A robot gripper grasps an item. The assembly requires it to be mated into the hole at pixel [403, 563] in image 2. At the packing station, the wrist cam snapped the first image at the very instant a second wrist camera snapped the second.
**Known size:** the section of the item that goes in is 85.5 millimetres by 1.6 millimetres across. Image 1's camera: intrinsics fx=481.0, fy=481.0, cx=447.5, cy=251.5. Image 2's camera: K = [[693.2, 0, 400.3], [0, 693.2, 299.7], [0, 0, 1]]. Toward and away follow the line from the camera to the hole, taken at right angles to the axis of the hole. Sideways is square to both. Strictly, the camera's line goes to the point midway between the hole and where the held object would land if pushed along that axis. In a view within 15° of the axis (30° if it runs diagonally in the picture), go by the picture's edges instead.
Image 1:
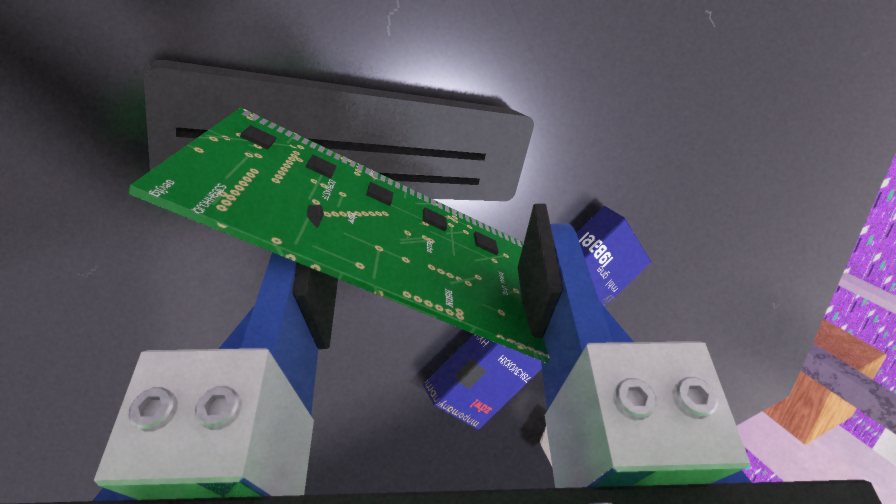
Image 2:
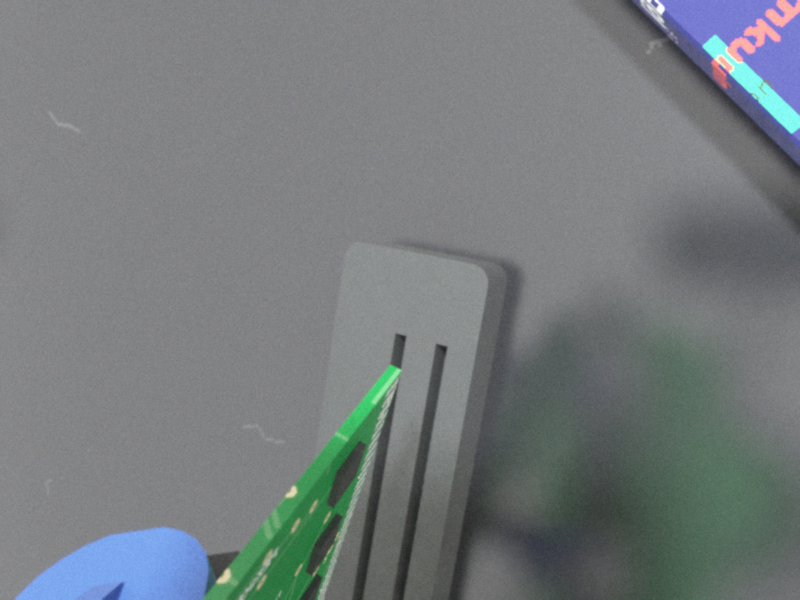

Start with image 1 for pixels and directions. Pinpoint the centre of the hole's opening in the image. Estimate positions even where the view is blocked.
(349, 174)
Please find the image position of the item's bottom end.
(406, 189)
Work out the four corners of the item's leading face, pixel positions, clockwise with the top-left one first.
(249, 111), (540, 250), (537, 254), (247, 117)
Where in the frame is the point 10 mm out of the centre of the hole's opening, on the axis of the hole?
(359, 187)
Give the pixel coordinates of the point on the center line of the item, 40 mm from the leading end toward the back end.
(398, 273)
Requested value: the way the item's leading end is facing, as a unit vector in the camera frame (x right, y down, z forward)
[-0.04, -0.50, 0.87]
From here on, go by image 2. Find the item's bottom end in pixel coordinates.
(331, 560)
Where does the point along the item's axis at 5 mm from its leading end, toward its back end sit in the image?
(316, 583)
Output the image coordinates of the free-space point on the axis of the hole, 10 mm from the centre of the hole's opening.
(379, 587)
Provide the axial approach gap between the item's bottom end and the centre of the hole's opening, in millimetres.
22 mm
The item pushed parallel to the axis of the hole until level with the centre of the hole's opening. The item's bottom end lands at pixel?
(390, 514)
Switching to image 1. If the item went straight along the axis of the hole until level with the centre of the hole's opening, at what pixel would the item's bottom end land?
(380, 161)
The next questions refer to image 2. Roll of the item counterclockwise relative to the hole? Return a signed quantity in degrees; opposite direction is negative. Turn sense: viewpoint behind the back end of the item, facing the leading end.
-16.0
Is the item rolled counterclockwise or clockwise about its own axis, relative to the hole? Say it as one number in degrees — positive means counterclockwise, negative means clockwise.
-16.0
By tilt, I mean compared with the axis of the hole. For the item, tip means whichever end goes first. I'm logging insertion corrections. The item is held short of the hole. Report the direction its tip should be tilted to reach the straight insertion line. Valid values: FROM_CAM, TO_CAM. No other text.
FROM_CAM
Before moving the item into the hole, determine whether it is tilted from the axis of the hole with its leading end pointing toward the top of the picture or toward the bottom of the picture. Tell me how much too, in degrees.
up, 15.3 degrees
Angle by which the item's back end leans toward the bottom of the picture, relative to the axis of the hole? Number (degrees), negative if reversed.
15.3
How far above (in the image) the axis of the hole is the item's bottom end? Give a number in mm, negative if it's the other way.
9
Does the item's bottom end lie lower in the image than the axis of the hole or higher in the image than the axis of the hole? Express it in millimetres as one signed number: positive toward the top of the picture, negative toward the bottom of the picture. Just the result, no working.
9
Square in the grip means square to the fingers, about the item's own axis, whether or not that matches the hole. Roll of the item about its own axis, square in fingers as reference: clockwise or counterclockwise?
clockwise
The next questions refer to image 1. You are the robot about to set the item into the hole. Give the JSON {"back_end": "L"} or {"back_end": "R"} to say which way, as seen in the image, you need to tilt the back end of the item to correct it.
{"back_end": "R"}
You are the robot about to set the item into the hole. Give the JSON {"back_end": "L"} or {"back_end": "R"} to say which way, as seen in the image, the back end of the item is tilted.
{"back_end": "L"}
